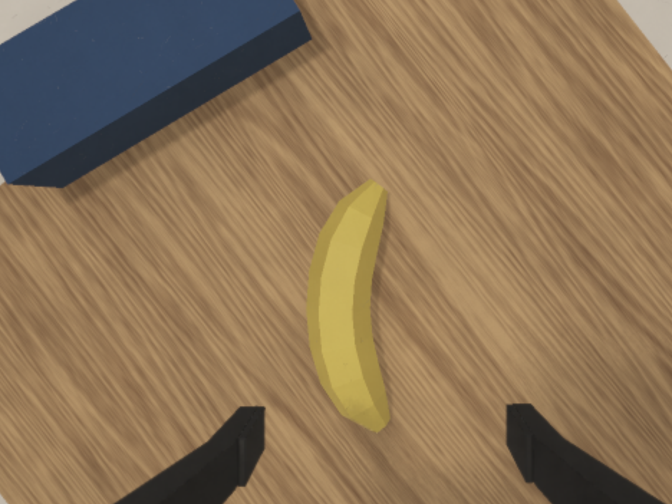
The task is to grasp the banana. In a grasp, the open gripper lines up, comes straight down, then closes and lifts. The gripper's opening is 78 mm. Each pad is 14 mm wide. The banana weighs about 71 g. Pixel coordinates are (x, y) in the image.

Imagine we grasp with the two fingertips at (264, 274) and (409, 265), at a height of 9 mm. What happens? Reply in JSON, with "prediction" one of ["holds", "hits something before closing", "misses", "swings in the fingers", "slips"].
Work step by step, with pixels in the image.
Way in: clear.
The fingers overlap it by 20 mm from their tips.
Width at the pads: 35 mm
Once gripped, the pads press on it about 10° from head-on.
Weight: about 71 g
Center of mass: (347, 307), 19 mm horizontally from the middle of where it's gripped
The pads can hold that.
Answer: {"prediction": "holds"}
